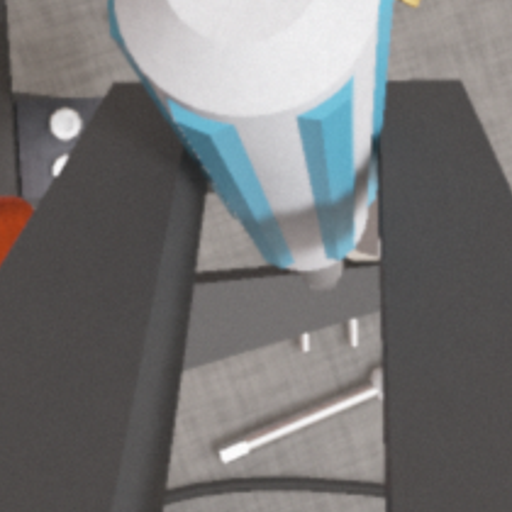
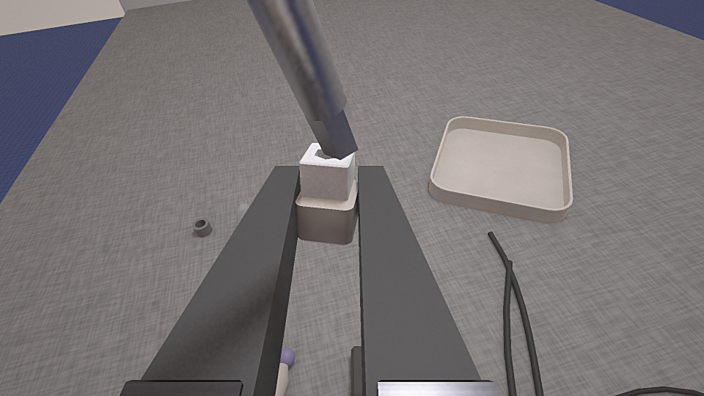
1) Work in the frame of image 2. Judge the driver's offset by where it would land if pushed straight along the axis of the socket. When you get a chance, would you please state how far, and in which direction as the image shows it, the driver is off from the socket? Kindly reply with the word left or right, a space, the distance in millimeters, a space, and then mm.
right 3 mm
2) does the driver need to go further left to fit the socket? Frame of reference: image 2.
yes
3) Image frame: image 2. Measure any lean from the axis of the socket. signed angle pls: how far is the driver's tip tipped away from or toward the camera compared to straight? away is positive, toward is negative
+26.0°
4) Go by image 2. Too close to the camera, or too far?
Too close.
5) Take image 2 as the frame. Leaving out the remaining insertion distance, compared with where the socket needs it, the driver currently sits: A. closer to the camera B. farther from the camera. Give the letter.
A
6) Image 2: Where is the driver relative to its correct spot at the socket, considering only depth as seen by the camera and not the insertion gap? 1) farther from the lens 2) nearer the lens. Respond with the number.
2
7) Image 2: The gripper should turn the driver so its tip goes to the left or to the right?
So the tip goes to the left.
